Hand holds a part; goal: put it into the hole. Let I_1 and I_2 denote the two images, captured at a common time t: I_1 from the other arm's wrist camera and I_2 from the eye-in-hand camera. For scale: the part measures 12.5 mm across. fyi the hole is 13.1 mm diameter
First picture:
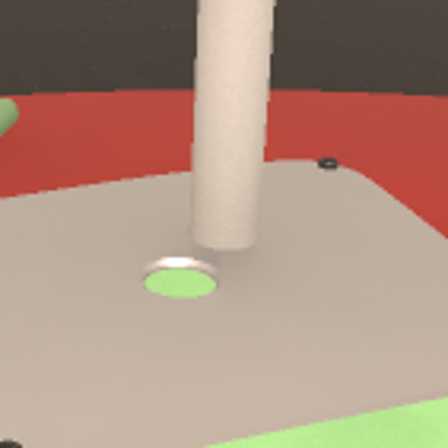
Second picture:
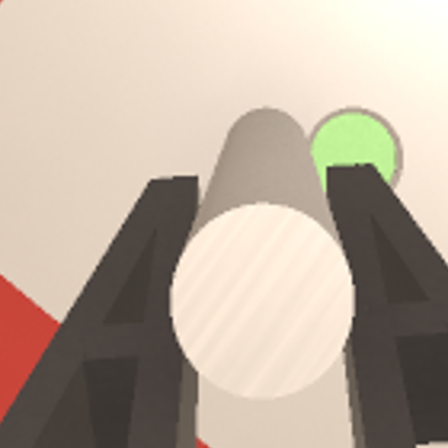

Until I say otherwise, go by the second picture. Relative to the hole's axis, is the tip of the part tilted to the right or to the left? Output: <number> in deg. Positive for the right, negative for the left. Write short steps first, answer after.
Tip at [266, 151]
50 mm back along its center line: [264, 208]
If it were straight, that would be at [264, 208]
The difference has a component of 0.5 px to the right
At about 9.8 px/mm, that's 0.5 / 9.8 = 0.1 mm
Its tail end leans asin(0.1 / 50) = 0° that way
=> 0
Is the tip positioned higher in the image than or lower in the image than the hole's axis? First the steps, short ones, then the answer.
Tip at [266, 151], hole at [353, 158]
Gap along the axis ≈ 3.5 mm
Pushed straight in, it lands at [266, 148]
Its miss has a component of 9.9 px toward the top of the picture
Scale that way ≈ 6.88 px/mm
Offset = 9.9 / 6.88 = 1.4 mm
=> higher
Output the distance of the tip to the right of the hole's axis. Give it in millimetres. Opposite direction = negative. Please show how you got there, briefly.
Tip at [266, 151], hole at [353, 158]
Gap along the axis ≈ 3.5 mm
Pushed straight in, it lands at [266, 148]
Its miss has a component of 87.4 px to the left
Scale that way ≈ 6.62 px/mm
Offset = 87.4 / 6.62 = 13.2 mm
=> -13.2
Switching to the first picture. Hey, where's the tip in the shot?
[223, 235]
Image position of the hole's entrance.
[180, 277]
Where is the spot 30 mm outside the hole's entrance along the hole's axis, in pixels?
[185, 120]
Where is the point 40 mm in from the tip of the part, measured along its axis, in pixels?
[234, 28]
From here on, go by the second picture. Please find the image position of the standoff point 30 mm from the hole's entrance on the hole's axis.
[372, 188]
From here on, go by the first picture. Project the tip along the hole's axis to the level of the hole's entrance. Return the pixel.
[222, 251]
